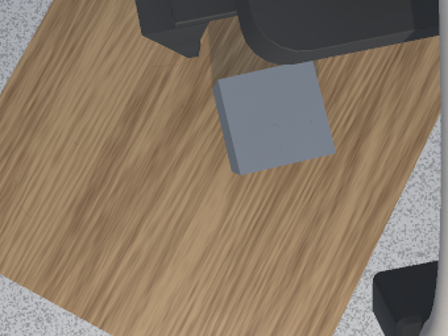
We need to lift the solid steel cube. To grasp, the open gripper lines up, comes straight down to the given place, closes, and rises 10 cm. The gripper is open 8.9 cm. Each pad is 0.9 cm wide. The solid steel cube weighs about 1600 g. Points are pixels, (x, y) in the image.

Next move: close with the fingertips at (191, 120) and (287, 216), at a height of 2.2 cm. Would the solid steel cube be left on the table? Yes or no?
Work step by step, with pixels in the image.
Way in: clear.
The fingers overlap it by 3.7 cm from their tips.
They meet a corner or a slope.
That's too steep for friction to hold.
Answer: Yes
